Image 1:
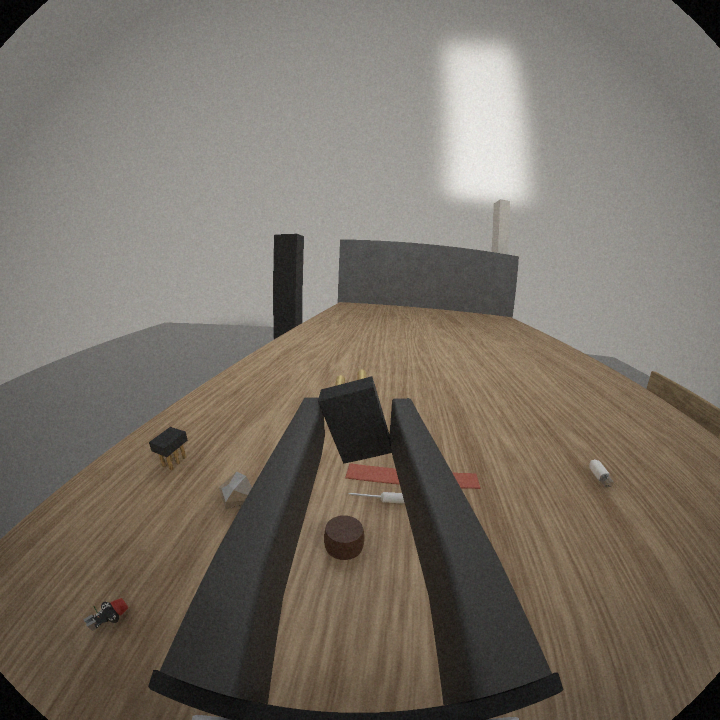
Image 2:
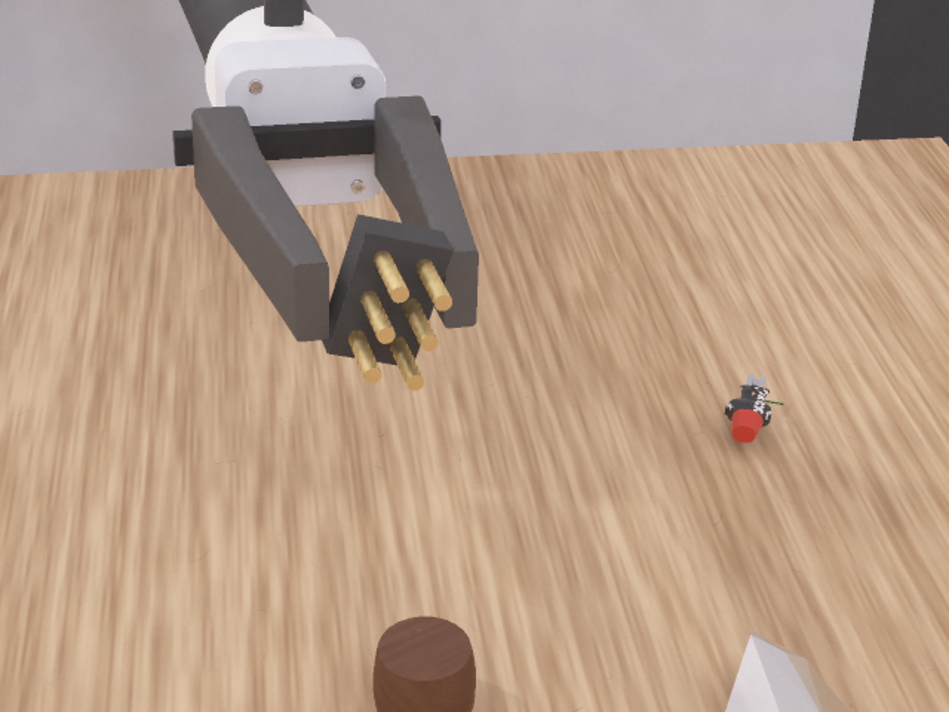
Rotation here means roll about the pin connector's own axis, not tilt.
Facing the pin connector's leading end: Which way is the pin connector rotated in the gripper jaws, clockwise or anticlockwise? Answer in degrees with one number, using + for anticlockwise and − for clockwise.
-17
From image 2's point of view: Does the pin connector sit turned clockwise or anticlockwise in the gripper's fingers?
Clockwise
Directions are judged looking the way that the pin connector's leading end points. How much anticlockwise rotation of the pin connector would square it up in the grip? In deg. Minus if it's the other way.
-17
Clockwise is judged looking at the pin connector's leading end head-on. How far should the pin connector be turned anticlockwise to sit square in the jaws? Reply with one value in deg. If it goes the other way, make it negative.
17
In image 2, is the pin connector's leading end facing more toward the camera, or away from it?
Toward
